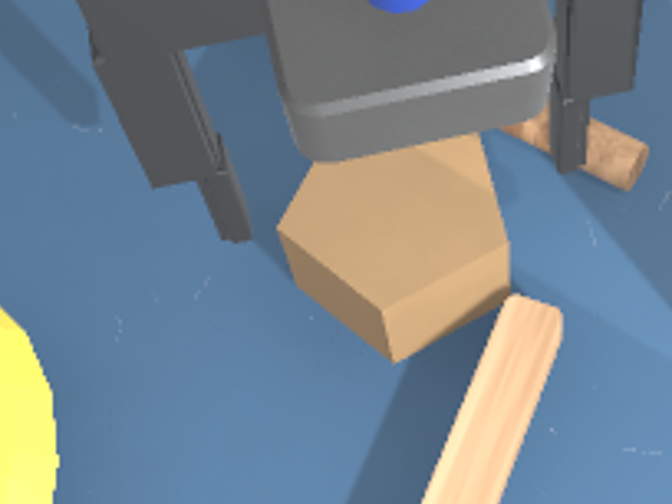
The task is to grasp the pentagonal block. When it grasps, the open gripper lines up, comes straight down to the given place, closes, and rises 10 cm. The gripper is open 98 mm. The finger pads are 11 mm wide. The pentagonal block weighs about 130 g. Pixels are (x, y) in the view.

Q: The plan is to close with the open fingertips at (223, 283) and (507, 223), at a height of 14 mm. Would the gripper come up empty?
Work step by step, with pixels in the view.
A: Way in: clear.
The fingers overlap it by 26 mm from their tips.
Width at the pads: 70 mm
Once gripped, the pads press on it head-on.
Weight: about 130 g
Center of mass: (402, 233), 4 mm horizontally from the middle of where it's gripped
The pads can hold that.
Answer: No.
